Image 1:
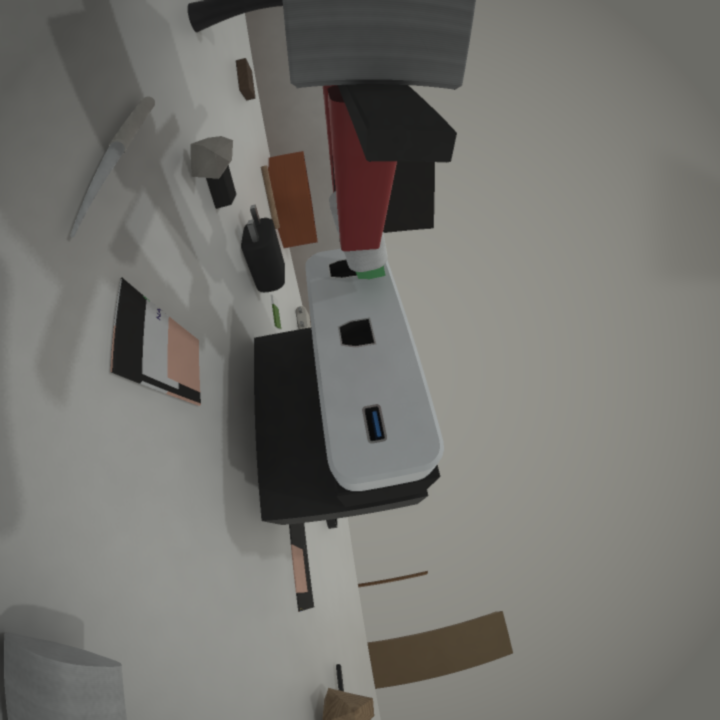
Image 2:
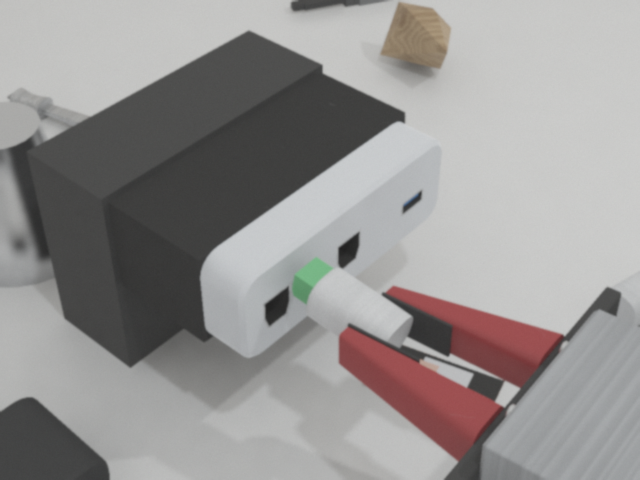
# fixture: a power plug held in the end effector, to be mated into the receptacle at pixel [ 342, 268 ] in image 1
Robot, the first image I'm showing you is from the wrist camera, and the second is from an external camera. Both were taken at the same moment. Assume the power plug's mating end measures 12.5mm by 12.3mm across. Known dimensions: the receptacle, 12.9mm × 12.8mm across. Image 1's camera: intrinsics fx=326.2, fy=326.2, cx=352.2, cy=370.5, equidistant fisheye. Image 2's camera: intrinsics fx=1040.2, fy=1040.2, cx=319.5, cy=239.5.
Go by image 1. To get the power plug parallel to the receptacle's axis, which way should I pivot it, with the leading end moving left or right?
left
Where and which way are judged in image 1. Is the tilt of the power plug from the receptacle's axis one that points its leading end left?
no
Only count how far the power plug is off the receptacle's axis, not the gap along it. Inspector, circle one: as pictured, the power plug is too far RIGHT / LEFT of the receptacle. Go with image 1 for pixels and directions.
Right
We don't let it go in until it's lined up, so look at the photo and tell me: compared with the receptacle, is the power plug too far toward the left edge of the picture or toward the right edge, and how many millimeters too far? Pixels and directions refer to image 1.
Toward the right edge, 12.8 mm
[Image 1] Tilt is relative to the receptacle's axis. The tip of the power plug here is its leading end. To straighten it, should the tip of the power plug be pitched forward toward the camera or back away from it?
The tip should be pitched forward toward the camera.
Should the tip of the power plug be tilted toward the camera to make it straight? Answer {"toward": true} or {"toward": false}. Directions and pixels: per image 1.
{"toward": true}
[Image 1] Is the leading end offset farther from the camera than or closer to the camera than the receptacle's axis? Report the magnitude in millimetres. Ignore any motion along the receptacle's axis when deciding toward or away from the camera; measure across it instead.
7.0 mm closer
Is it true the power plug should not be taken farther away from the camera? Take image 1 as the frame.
No
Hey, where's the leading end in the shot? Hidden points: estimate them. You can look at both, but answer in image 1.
(370, 269)
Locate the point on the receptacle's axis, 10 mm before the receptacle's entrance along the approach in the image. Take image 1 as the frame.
(341, 253)
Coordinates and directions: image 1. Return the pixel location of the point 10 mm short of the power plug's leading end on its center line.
(366, 254)
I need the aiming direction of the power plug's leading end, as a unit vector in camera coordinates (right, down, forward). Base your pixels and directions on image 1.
[0.20, 0.41, 0.89]
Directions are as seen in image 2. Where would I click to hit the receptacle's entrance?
(277, 307)
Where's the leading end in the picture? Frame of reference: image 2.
(302, 277)
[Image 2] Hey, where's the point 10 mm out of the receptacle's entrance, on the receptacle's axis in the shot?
(297, 320)
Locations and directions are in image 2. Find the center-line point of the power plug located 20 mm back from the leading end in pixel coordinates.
(347, 307)
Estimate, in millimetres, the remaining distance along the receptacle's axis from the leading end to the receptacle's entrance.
4.8 mm
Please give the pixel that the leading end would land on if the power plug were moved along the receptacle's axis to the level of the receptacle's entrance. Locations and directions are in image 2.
(292, 271)
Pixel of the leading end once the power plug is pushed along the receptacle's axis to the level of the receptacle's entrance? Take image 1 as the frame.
(370, 276)
